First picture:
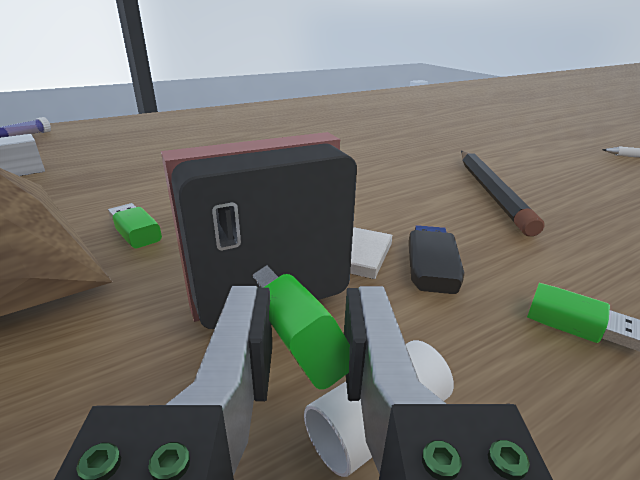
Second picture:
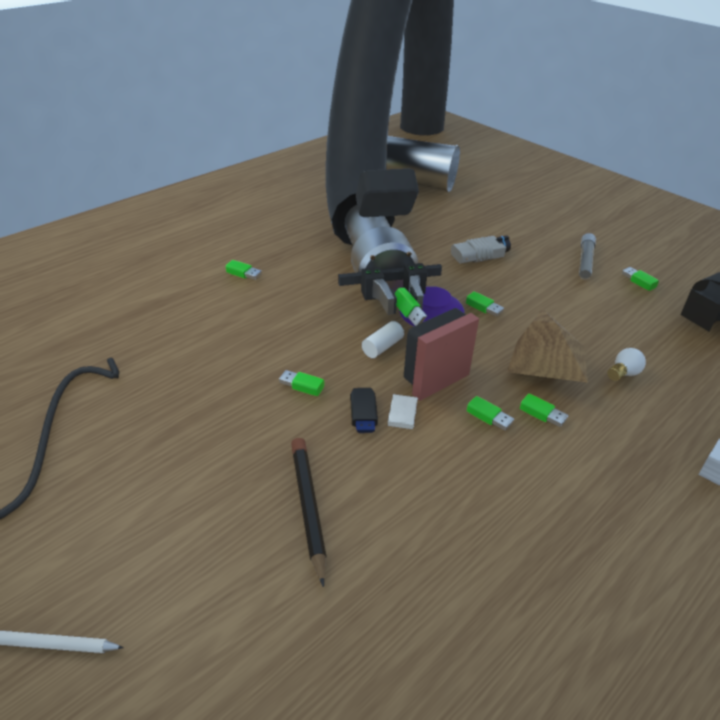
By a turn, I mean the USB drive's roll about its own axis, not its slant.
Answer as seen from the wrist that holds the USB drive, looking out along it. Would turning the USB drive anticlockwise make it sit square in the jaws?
No

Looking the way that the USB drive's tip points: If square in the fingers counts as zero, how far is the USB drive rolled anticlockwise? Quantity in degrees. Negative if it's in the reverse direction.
29
